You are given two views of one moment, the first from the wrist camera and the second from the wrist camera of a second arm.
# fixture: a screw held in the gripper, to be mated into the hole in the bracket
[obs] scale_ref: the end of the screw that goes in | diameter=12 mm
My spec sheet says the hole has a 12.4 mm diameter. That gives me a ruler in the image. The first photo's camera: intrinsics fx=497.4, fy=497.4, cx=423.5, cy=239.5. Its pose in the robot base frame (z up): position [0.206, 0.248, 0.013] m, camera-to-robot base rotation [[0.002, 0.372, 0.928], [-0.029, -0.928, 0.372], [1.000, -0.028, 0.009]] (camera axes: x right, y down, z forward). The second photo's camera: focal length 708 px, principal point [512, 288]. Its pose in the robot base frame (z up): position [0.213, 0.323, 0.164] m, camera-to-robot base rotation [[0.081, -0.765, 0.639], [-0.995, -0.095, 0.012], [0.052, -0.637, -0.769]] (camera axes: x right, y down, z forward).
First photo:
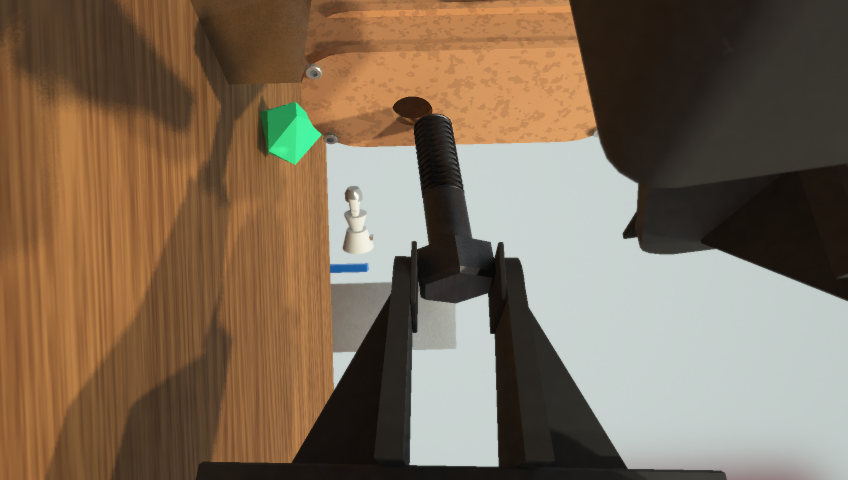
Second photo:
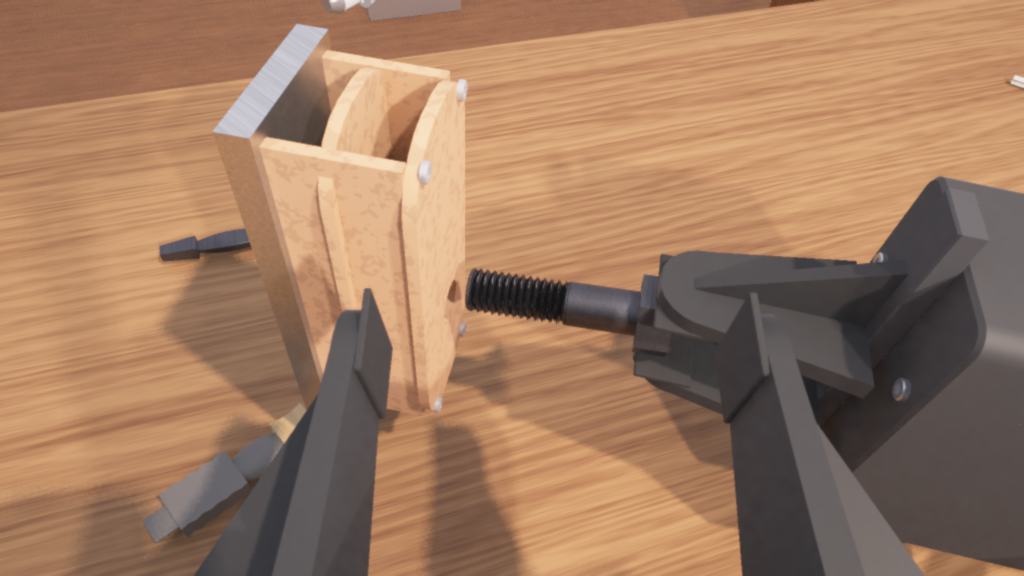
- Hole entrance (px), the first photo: [412, 111]
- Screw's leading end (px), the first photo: [432, 126]
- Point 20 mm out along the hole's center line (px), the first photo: [413, 163]
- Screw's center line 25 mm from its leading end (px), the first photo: [443, 194]
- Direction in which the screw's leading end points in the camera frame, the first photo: [-0.11, -0.87, 0.49]
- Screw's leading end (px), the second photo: [470, 289]
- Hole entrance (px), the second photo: [450, 301]
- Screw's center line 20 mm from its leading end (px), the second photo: [544, 300]
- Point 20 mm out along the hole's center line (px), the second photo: [521, 316]
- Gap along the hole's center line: 0.54 cm
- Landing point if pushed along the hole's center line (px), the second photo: [450, 285]
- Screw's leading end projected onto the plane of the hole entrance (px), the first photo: [431, 112]

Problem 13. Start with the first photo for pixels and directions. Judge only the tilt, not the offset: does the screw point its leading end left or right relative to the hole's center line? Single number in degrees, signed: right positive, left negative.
-5

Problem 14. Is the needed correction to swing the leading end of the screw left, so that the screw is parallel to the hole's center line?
No

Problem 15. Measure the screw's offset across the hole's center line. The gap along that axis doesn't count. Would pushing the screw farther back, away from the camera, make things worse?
Yes

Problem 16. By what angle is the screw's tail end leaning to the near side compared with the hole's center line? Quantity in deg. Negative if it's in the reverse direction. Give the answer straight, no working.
0

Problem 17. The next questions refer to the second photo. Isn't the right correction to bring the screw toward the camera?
No
